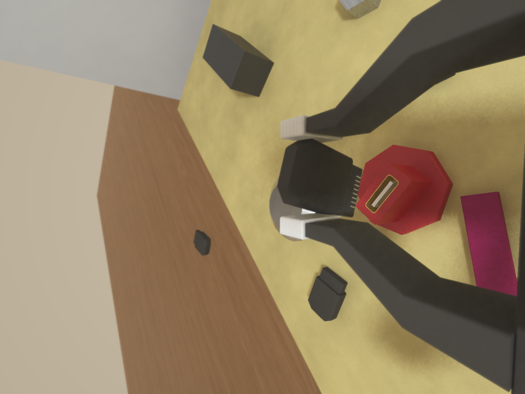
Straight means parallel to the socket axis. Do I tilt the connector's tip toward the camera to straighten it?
No.

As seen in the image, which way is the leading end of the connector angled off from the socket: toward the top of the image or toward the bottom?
bottom

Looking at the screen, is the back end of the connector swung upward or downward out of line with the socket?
upward

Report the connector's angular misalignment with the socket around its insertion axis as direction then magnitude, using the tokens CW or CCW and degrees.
CCW 37

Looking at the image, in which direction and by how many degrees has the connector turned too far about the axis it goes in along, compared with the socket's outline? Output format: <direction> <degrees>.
counterclockwise 37

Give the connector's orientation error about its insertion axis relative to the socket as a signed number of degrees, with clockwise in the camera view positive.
-37°

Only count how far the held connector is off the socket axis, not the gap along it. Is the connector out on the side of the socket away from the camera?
No

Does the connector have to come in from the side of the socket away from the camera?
No

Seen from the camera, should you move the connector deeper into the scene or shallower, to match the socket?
Deeper
